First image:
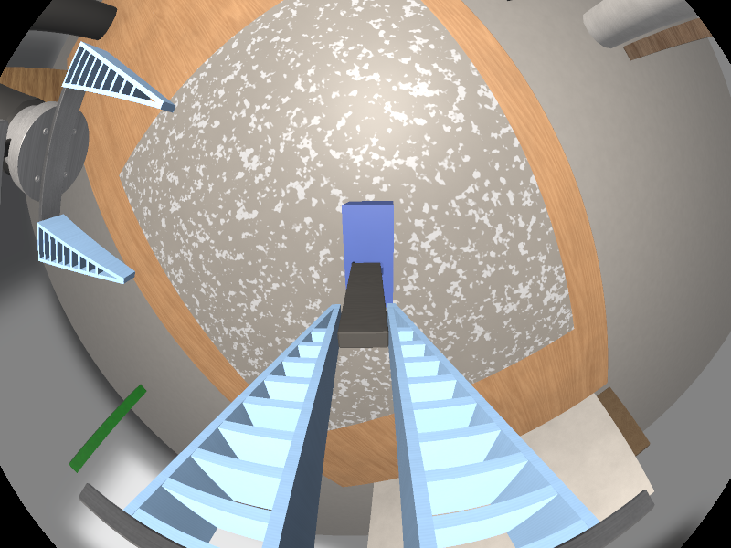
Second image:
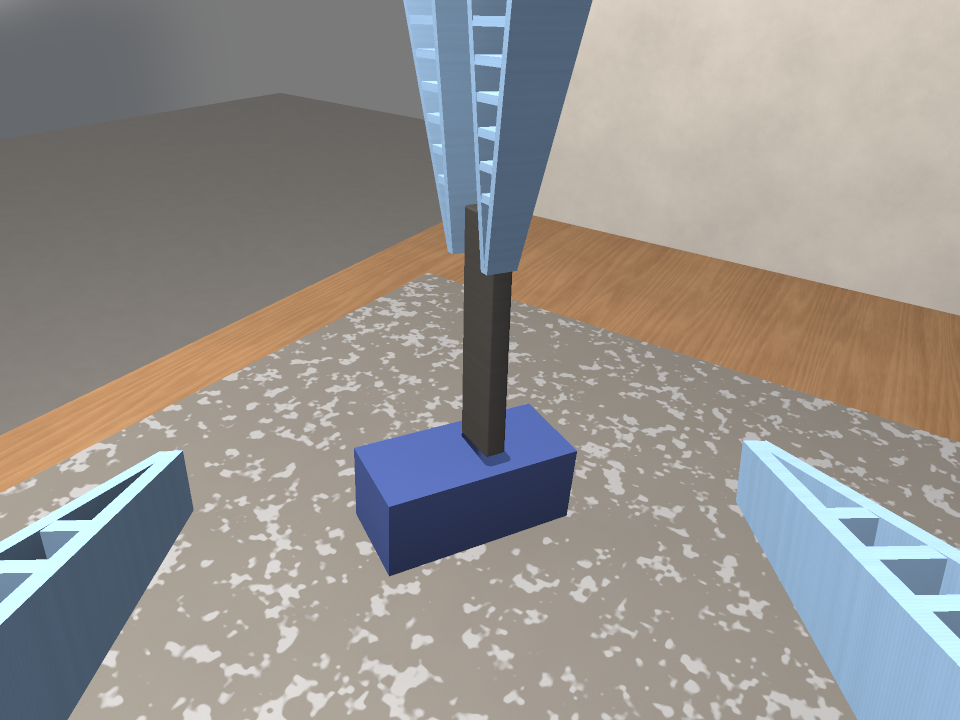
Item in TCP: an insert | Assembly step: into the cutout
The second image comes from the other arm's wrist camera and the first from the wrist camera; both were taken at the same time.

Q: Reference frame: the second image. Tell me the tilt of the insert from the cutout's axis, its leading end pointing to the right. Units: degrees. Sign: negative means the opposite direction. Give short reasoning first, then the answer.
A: Leading end at [482, 442]
50 mm back along its center line: [485, 328]
If it were straight, that would be at [491, 333]
The difference has a component of 5.6 px to the left
At about 2.69 px/mm, that's 5.6 / 2.69 = 2.1 mm
Its tail end leans asin(2.1 / 50) = 2° that way, so its leading end points to the right
Final answer: 2
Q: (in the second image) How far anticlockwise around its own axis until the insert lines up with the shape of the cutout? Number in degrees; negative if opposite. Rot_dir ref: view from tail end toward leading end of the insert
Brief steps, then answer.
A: Across its leading end, its midline runs from [474, 444] to [490, 440]
Matched to the cutout, that would run from [474, 444] to [490, 440]
So it's rolled about 0°
Final answer: 0
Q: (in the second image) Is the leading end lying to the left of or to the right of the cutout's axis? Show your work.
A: Leading end at [482, 442], cutout at [485, 446]
Gap along the axis ≈ 3.0 mm
Pushed straight in, it lands at [482, 448]
Its miss has a component of 3.1 px to the left
Scale that way ≈ 2.45 px/mm
Offset = 3.1 / 2.45 = 1.3 mm
Final answer: left
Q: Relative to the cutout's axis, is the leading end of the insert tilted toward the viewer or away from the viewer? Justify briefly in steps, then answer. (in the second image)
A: If it were straight, the insert would be seen about 53° from end-on
It's seen about 57° from end-on
Its tail end leans 57 - 53 = 4° away from the viewer, so its leading end points toward the viewer
Final answer: toward
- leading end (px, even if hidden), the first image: [366, 267]
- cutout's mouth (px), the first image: [367, 268]
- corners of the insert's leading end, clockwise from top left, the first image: [352, 263], [379, 263], [379, 272], [352, 272]
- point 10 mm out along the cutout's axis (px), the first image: [366, 273]
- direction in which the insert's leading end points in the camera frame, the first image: [0.00, -0.34, 0.94]
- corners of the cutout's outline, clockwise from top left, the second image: [459, 433], [483, 426], [512, 460], [487, 467]
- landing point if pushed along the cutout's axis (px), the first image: [366, 266]
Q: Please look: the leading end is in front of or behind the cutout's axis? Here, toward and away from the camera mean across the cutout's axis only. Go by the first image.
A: in front
